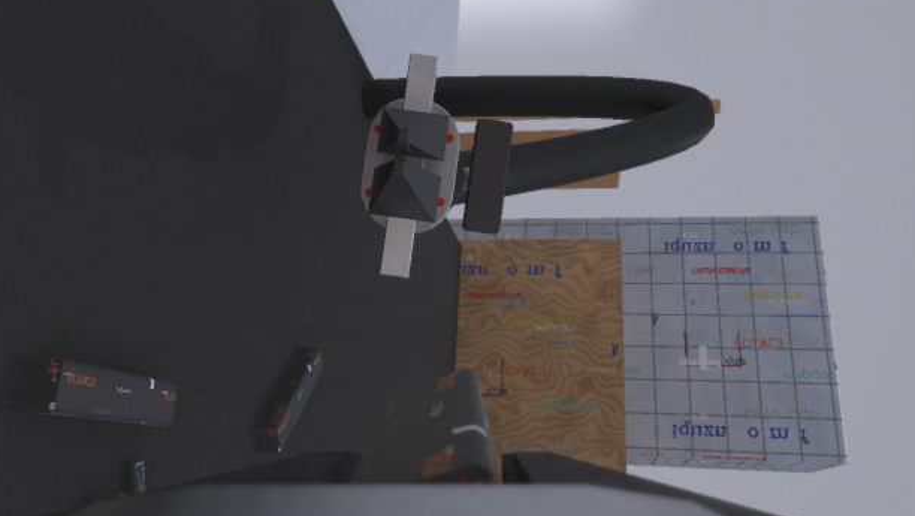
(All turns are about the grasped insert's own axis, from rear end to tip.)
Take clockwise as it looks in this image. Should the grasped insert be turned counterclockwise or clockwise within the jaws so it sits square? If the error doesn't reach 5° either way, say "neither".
Clockwise

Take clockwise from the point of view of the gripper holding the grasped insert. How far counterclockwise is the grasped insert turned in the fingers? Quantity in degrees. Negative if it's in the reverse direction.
15

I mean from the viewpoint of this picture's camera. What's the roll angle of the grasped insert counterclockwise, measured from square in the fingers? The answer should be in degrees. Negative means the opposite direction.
15
